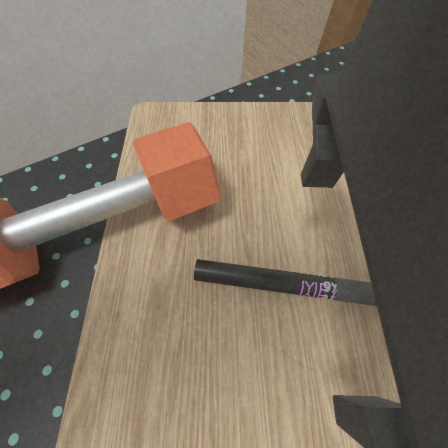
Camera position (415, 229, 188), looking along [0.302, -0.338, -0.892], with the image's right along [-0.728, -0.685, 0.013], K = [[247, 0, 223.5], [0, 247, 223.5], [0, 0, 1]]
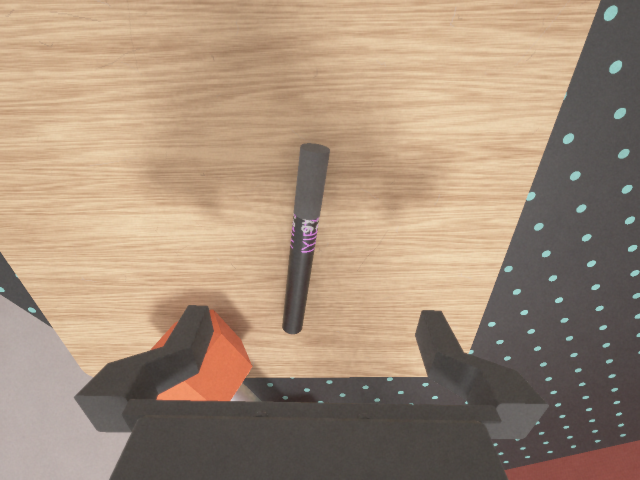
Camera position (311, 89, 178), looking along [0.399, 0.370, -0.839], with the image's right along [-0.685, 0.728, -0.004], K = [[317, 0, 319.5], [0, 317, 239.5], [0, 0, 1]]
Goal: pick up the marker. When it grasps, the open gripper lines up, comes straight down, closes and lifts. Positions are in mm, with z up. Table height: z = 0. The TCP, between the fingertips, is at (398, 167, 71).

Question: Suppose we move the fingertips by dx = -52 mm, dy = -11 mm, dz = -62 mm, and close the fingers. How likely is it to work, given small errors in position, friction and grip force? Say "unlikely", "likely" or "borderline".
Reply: borderline

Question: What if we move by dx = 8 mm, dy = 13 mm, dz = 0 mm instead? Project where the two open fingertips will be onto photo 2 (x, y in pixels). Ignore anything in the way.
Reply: (224, 340) and (420, 344)

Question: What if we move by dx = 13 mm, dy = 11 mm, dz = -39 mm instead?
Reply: (233, 290) and (395, 293)

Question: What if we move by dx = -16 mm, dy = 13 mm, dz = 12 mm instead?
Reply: (247, 335) and (471, 339)

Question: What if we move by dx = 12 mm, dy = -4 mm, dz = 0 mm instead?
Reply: (191, 327) and (394, 331)

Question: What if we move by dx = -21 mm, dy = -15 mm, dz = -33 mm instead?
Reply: (226, 237) and (416, 241)

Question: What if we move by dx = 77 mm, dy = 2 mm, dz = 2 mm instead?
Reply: (141, 391) and (314, 394)

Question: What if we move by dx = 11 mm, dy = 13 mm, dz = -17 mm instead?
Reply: (229, 317) and (409, 320)
